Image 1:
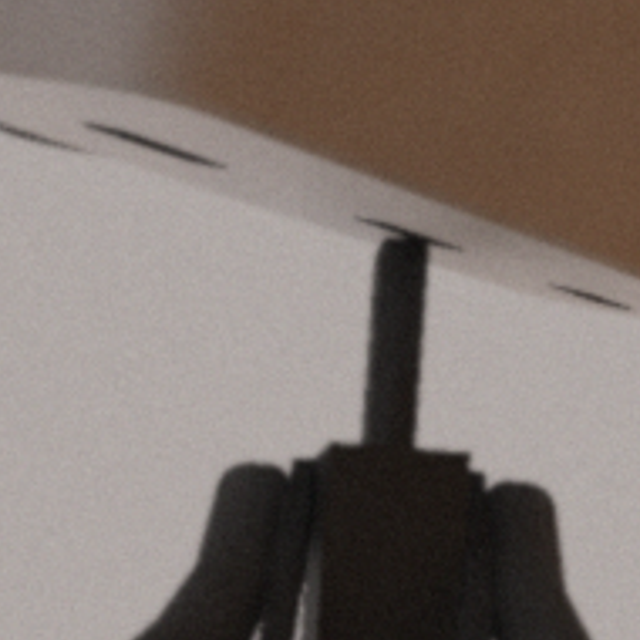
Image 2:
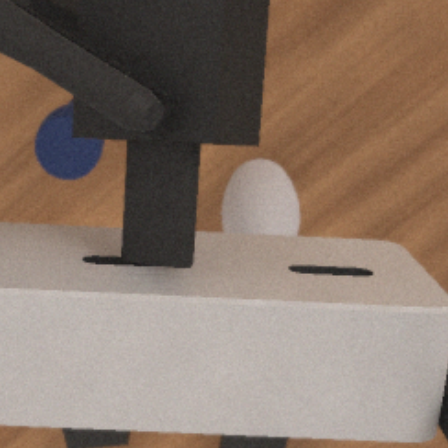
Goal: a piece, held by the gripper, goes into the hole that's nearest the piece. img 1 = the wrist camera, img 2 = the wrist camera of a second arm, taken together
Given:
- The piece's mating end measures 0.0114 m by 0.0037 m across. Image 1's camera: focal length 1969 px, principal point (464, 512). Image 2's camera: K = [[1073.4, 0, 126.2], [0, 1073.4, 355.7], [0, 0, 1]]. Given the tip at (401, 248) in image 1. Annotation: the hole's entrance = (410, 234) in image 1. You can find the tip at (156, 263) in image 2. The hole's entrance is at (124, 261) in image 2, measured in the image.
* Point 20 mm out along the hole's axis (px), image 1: (351, 491)
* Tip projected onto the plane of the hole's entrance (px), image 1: (403, 238)
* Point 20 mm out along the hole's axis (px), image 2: (132, 116)

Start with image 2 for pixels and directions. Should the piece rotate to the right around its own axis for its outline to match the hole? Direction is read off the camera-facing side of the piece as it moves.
Yes
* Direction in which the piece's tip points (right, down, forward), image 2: [-0.05, 0.98, 0.18]

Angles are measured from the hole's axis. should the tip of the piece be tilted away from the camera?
yes
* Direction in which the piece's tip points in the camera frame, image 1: [0.07, -1.00, 0.04]
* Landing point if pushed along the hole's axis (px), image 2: (156, 269)

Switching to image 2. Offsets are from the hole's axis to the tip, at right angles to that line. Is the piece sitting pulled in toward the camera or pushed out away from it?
Pulled in toward the camera, 3.4 mm.

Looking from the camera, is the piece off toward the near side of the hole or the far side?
Near side
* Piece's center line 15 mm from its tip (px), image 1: (388, 439)

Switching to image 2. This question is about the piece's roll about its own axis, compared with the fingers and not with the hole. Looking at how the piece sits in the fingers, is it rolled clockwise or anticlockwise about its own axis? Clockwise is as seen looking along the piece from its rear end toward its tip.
Clockwise

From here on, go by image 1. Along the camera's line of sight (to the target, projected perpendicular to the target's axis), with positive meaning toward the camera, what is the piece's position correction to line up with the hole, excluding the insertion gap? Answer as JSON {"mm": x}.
{"mm": 5.5}

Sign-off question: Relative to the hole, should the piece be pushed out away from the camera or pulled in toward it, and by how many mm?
In toward the camera, 5.5 mm
